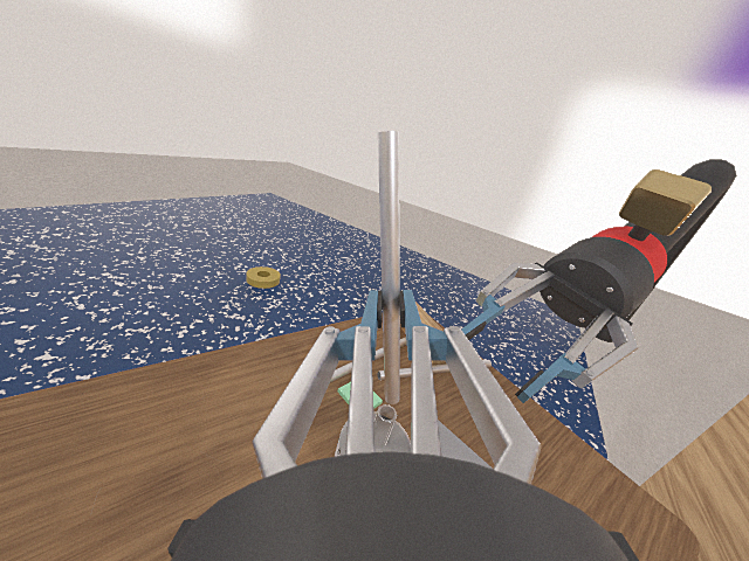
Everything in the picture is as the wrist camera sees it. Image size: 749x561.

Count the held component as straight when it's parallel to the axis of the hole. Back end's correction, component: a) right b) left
a
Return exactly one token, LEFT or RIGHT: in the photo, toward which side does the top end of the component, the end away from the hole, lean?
LEFT
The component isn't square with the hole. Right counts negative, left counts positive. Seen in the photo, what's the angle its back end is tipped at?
15°
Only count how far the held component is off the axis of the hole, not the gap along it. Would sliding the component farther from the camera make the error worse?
Yes
